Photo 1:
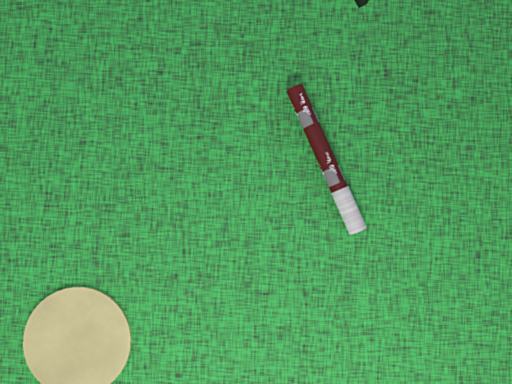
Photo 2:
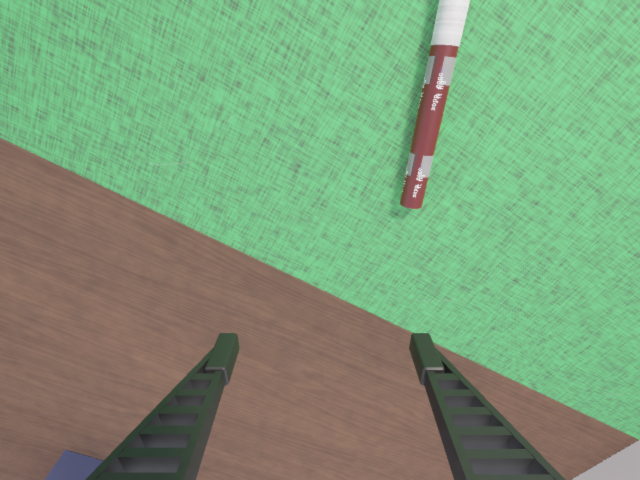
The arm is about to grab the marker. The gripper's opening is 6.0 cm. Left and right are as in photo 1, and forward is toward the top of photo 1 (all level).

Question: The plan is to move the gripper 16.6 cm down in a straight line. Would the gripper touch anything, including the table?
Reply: Yes
